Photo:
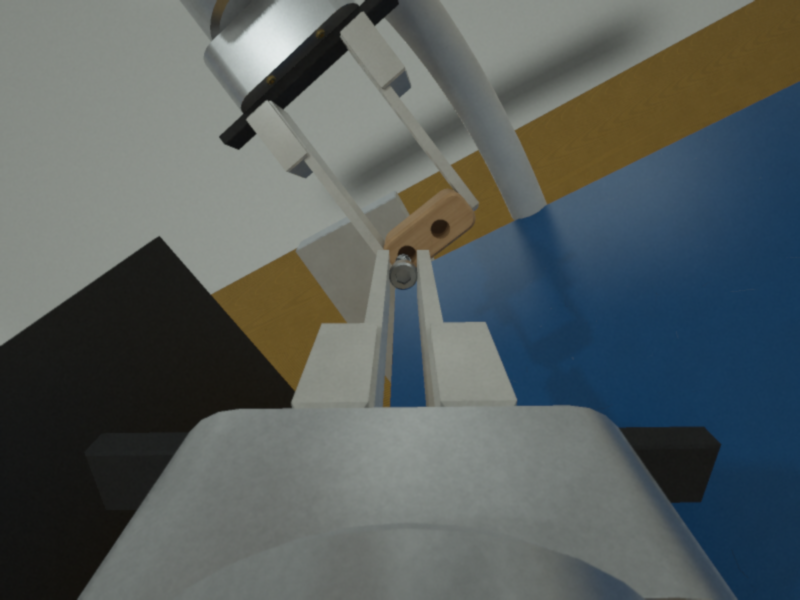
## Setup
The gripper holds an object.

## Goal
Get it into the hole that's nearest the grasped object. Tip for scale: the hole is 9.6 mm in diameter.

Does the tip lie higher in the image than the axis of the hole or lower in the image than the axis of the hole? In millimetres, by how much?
2.8 mm lower
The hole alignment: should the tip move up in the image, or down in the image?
Up
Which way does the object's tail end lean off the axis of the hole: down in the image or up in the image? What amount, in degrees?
0 degrees
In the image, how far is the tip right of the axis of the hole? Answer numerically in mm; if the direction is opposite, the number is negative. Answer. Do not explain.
-2.0
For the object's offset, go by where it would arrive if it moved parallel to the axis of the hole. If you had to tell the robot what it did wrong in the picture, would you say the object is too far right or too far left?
I'd say it's too far left.
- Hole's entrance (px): (407, 254)
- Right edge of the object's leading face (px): (411, 262)
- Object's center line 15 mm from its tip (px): (403, 269)
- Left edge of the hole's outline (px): (397, 254)
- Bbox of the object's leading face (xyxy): [395, 254, 411, 269]
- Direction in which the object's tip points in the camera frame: [-0.01, -0.29, 0.96]
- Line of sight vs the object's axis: 14 degrees
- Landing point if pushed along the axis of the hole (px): (403, 260)
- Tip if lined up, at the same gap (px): (407, 256)
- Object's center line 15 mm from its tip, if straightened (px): (403, 269)
